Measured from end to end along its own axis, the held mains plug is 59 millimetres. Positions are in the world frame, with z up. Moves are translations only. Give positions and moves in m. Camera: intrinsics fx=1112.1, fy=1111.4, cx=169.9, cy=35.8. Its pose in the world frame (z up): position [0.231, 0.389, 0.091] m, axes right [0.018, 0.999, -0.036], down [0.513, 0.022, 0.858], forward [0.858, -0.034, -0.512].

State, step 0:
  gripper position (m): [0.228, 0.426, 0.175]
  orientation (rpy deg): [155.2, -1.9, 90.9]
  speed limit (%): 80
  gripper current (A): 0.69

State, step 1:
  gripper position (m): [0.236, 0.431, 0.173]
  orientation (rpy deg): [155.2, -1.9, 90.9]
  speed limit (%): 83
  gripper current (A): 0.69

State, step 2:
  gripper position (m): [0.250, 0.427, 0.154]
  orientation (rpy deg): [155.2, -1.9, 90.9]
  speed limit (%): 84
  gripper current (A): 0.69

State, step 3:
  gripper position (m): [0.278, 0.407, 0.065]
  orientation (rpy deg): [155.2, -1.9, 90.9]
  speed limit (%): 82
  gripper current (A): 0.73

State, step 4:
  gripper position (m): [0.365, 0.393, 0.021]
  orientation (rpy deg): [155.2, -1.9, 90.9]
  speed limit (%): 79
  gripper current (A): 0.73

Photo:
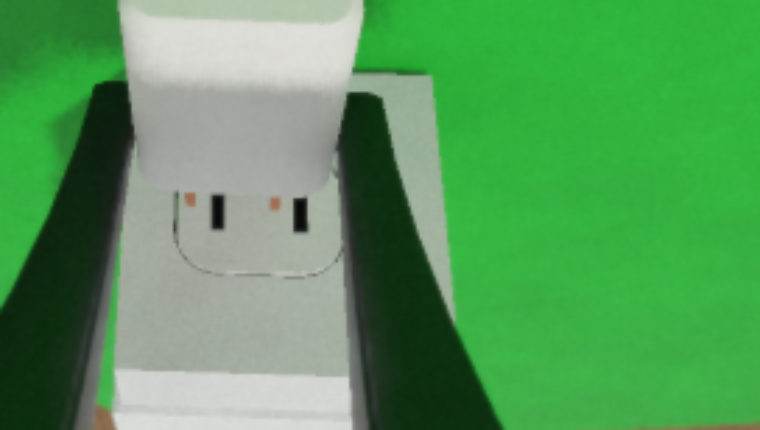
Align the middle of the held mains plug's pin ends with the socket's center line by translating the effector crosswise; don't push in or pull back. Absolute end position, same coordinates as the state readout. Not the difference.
[0.365, 0.397, 0.023]
